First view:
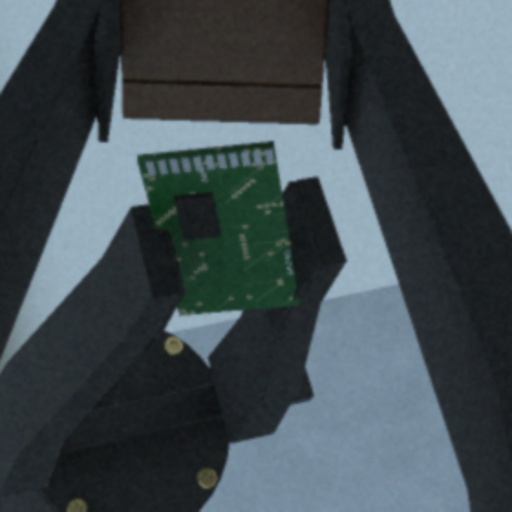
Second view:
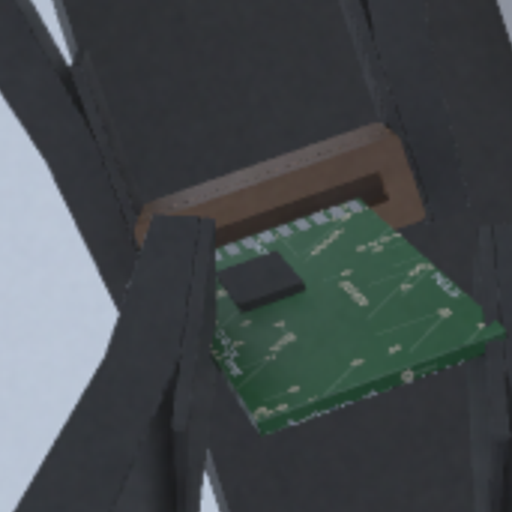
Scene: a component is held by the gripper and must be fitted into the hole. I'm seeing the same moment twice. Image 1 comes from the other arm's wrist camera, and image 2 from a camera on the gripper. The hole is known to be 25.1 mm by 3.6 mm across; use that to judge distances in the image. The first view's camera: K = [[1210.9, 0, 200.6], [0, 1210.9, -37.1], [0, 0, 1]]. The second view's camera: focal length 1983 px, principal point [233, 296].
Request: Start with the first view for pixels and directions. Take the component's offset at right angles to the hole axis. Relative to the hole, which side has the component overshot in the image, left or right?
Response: Left
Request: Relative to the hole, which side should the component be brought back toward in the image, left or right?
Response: Right
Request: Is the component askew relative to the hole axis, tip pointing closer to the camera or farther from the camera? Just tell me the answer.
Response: Closer
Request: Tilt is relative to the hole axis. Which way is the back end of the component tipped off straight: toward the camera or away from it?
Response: The back end is tipped away from the camera.
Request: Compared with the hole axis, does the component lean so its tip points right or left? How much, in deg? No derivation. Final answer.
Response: Left, 9°
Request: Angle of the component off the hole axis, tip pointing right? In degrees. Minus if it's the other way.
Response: -9
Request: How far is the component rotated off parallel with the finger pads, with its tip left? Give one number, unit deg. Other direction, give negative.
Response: 16
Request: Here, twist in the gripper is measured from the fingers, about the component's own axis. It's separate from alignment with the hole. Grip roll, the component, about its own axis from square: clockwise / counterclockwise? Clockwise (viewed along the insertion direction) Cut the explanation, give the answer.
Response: Counterclockwise
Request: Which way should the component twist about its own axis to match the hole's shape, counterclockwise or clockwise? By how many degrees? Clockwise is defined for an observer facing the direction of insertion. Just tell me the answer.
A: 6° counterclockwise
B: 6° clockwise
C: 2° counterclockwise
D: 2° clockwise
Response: C
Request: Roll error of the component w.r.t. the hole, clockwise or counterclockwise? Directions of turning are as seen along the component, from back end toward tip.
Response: Clockwise
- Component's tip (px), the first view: [205, 150]
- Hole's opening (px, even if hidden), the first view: [221, 103]
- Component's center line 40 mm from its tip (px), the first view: [234, 286]
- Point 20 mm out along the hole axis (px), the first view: [218, 197]
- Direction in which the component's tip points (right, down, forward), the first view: [-0.14, -0.74, -0.65]
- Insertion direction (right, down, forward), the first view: [0.01, -0.87, -0.50]
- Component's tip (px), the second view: [260, 239]
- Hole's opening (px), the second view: [279, 222]
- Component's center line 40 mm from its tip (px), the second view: [362, 357]
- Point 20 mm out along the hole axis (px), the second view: [285, 245]
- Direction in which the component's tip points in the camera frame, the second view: [-0.21, -0.29, 0.93]
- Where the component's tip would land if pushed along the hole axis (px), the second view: [259, 229]
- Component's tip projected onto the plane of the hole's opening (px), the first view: [206, 102]
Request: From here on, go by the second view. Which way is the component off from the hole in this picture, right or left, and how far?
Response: Left, 2.3 mm
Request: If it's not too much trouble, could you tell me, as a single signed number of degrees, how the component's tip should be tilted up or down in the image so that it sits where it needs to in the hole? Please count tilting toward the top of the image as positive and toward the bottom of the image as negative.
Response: -8°
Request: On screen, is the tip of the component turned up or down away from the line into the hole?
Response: up
